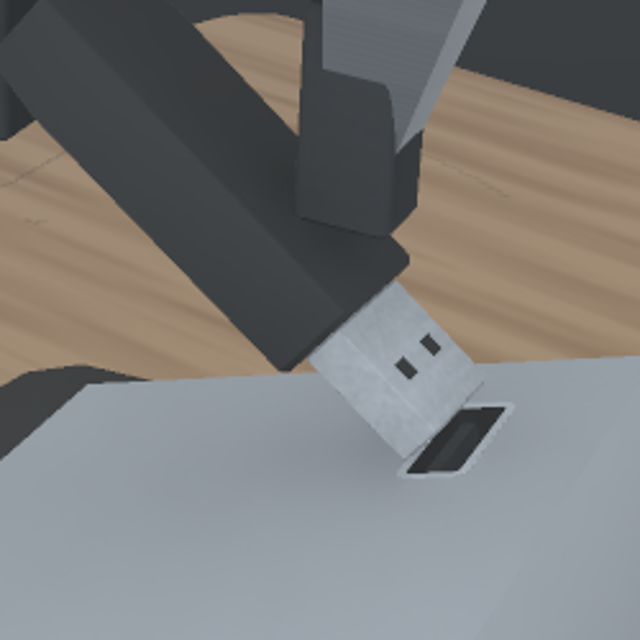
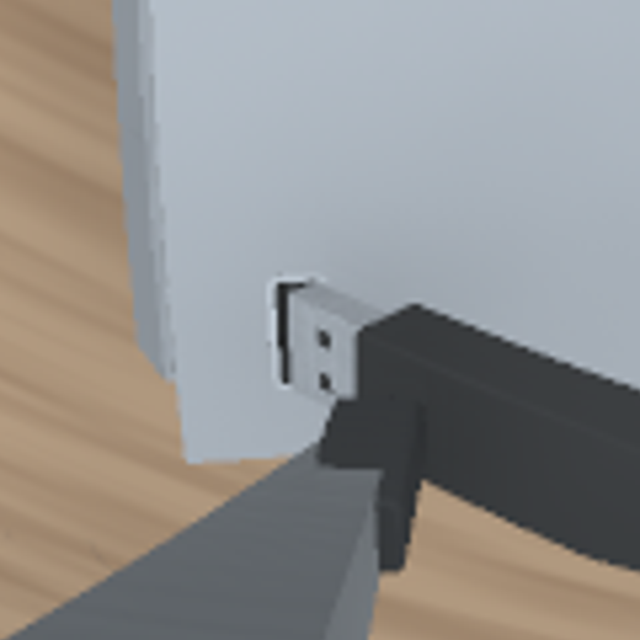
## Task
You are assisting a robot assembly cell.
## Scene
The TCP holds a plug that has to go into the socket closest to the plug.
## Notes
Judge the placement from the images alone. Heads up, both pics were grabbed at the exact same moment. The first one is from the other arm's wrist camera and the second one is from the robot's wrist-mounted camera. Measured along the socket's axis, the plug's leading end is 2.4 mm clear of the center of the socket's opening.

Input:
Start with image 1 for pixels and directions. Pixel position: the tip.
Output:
x=448, y=419
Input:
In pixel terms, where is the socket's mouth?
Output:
x=457, y=439
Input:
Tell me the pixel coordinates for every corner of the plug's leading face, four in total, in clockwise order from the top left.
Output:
x=457, y=405, x=490, y=377, x=437, y=433, x=404, y=462
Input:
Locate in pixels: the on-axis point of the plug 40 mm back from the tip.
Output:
x=115, y=70
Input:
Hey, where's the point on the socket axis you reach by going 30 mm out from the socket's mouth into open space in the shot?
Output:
x=375, y=114
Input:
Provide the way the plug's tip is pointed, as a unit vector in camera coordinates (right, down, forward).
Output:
[0.66, 0.73, 0.18]
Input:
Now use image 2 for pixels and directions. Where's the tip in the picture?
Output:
x=303, y=335
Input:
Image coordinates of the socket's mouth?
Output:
x=300, y=333
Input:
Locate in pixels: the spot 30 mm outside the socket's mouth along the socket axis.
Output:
x=350, y=474
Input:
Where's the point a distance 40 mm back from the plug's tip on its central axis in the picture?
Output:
x=617, y=475
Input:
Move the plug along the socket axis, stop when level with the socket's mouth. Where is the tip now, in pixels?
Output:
x=299, y=325
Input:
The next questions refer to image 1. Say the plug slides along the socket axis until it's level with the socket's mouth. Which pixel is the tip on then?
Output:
x=454, y=444
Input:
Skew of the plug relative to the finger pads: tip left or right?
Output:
right
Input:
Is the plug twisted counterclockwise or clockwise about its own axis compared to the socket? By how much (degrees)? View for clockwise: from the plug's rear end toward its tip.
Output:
0°
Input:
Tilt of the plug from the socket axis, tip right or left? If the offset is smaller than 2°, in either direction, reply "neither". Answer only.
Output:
right
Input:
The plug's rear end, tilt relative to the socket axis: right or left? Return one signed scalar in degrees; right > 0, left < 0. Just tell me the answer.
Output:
-29
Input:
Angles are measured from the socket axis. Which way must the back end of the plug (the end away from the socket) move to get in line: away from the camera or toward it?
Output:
Toward it
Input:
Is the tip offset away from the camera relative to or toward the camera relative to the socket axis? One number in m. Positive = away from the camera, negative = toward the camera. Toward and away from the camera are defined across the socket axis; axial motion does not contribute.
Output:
-0.0008
